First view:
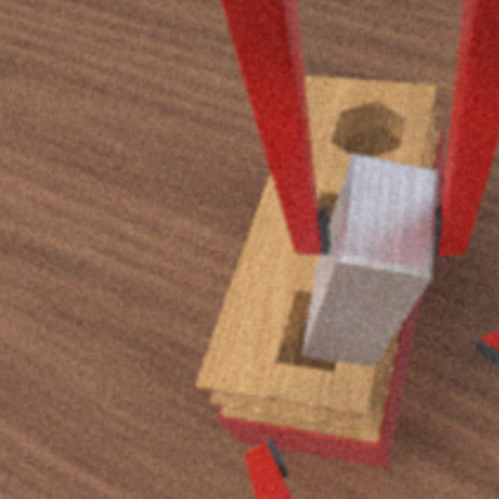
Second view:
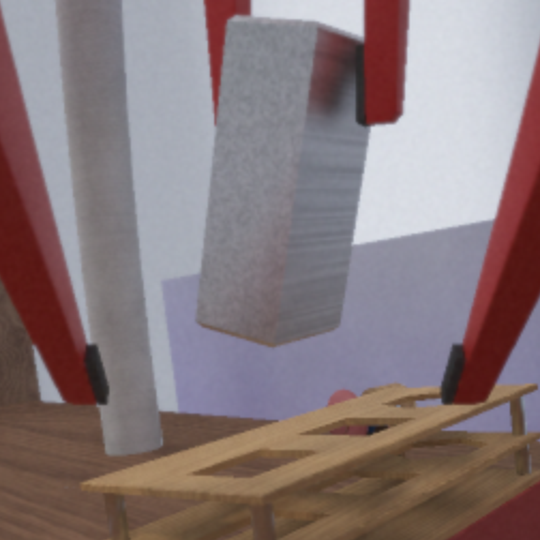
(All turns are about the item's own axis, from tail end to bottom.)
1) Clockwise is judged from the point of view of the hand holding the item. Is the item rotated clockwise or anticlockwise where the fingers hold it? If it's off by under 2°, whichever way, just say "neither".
clockwise
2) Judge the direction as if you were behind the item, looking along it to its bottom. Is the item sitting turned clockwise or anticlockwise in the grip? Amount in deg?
clockwise, 5°
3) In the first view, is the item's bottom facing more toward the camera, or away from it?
away
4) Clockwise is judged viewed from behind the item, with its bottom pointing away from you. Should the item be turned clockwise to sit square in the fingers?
no
